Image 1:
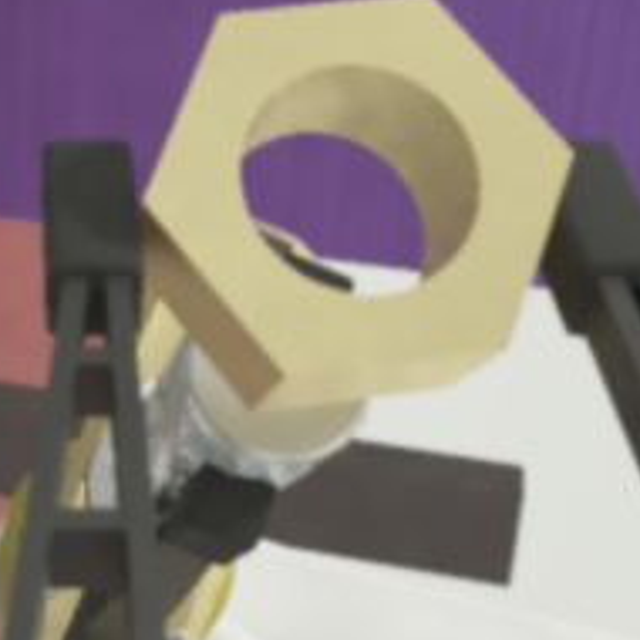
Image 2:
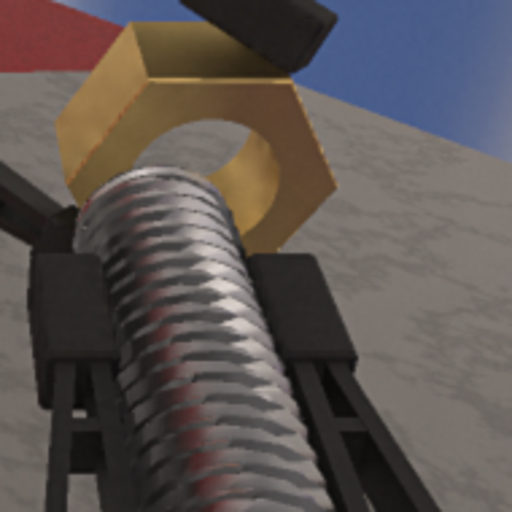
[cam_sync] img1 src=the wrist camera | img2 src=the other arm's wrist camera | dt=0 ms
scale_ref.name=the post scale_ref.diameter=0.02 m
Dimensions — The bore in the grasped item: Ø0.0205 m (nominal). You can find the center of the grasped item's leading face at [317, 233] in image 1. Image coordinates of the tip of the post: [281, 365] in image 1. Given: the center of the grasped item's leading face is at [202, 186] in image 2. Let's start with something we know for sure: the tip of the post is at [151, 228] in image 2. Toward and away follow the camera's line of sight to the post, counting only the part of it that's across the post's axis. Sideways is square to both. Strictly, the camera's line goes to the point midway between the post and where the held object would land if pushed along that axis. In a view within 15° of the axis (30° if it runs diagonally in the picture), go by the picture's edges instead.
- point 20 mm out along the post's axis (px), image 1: [324, 319]
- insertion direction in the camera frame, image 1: [-0.02, 0.31, 0.95]
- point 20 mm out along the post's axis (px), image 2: [129, 146]
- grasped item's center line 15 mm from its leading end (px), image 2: [183, 130]
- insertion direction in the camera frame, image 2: [0.00, 0.60, -0.80]
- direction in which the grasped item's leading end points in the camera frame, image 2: [0.00, 0.60, -0.80]
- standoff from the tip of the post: 1.4 cm
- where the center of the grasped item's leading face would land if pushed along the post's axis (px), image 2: [222, 246]
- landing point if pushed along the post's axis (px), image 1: [287, 272]
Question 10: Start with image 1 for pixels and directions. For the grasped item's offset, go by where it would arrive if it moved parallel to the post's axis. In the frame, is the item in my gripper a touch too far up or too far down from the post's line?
up
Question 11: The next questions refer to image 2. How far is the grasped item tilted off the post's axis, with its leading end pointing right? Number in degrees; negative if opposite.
0
